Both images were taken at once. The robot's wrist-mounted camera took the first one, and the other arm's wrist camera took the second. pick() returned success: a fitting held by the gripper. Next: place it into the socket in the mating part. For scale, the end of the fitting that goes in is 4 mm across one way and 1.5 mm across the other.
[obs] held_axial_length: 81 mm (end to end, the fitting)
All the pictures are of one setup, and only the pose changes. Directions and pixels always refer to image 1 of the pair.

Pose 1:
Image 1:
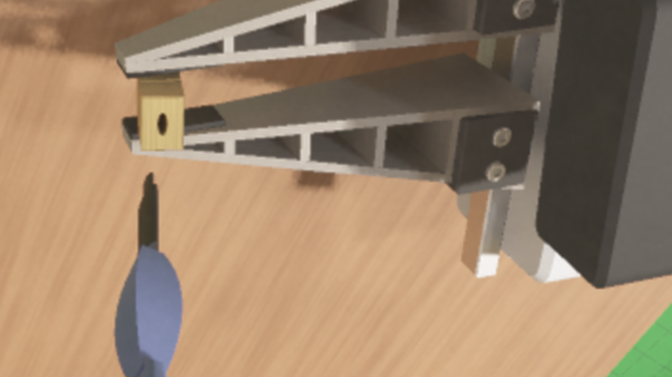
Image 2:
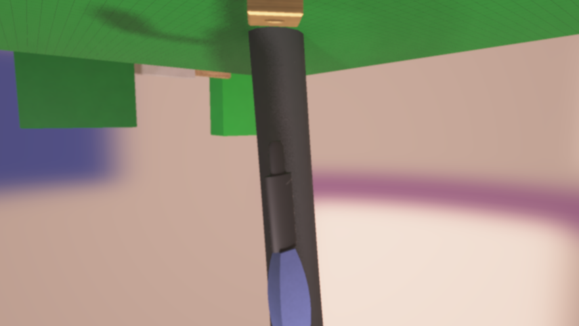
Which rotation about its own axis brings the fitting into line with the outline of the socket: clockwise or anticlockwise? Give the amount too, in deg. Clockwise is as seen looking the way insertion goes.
anticlockwise, 23 degrees
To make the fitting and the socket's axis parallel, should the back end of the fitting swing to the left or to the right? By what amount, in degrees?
right, 3 degrees
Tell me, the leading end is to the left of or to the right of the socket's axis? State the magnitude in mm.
left, 4.0 mm

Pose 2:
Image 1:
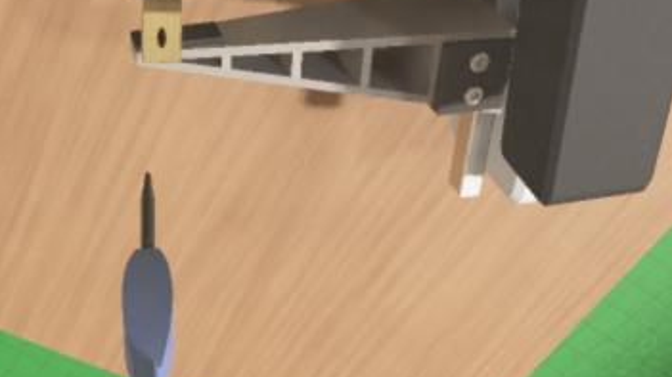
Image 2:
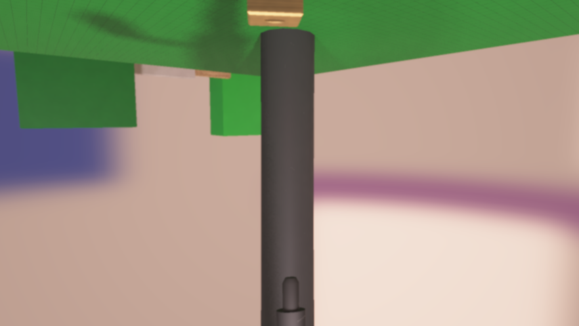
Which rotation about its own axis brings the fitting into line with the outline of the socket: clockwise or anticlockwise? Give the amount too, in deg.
clockwise, 2 degrees
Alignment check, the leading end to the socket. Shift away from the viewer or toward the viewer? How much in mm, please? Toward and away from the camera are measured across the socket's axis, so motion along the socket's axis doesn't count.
toward, 3.3 mm
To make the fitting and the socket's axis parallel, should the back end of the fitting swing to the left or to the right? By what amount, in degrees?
left, 1 degree
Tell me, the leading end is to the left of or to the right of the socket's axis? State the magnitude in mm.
left, 1.4 mm

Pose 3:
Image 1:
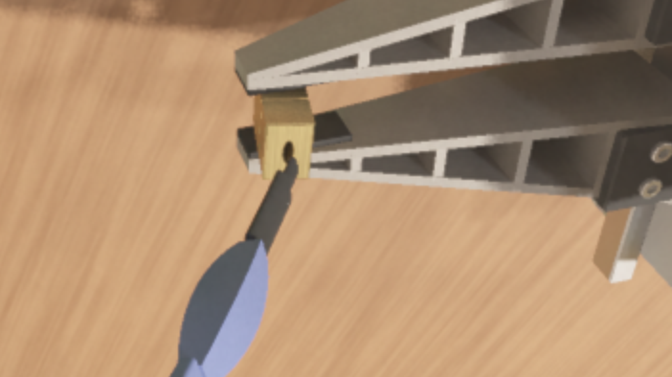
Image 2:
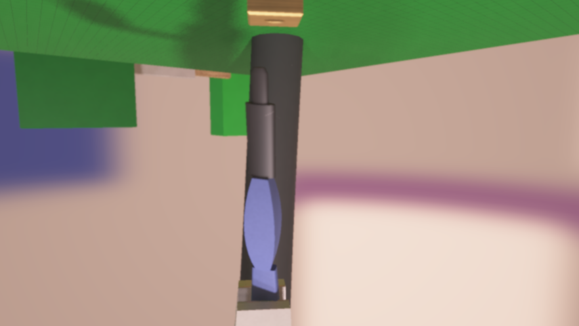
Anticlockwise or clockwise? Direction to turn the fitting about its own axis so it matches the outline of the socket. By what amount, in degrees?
clockwise, 18 degrees
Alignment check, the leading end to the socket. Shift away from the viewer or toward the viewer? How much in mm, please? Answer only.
away, 3.3 mm
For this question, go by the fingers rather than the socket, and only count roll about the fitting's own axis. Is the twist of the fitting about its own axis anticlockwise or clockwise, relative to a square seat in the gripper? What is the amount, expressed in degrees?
anticlockwise, 20 degrees
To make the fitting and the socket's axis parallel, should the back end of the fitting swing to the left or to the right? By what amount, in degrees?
right, 19 degrees
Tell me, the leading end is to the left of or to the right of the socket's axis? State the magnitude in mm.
right, 0.8 mm

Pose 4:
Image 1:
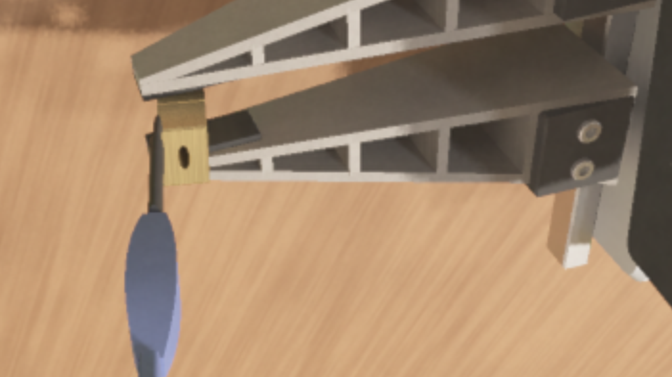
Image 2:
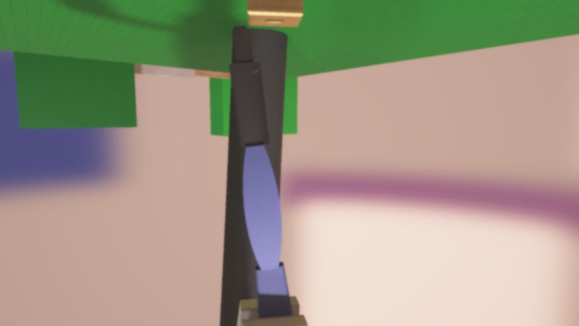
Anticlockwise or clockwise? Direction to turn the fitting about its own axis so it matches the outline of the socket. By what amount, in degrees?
anticlockwise, 1 degree
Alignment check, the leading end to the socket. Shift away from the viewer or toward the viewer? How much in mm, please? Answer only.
away, 7.1 mm
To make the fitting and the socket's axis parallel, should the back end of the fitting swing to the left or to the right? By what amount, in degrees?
right, 1 degree
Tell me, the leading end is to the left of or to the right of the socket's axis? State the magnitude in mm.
left, 4.4 mm
